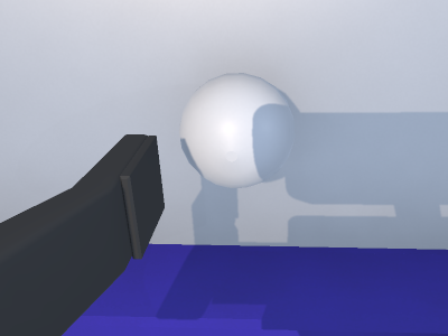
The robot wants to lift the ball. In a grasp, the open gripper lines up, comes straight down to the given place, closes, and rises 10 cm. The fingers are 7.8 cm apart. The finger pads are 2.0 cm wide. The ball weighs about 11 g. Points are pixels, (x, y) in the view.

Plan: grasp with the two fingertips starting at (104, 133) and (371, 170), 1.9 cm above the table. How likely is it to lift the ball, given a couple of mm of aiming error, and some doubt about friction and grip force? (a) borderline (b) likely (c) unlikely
b
